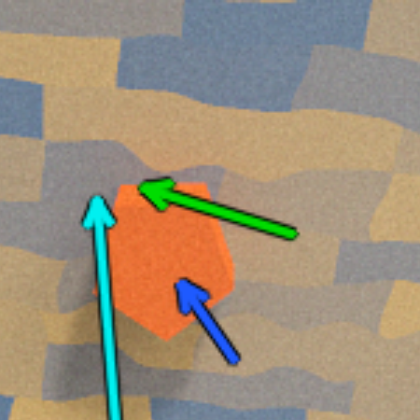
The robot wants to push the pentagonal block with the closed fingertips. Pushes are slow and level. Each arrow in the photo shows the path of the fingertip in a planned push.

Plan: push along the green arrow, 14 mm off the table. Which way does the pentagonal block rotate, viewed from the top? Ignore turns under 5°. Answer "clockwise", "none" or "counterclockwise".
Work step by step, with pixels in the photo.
The push goes from [292, 234] to [144, 188].
In the photo, it goes mostly left.
The center of mass is at [164, 256]. Projected to the push's height, it's at [163, 260].
The push's line passes above the center of mass.
Pushing left, above the center of mass, turns it counterclockwise.
Answer: counterclockwise
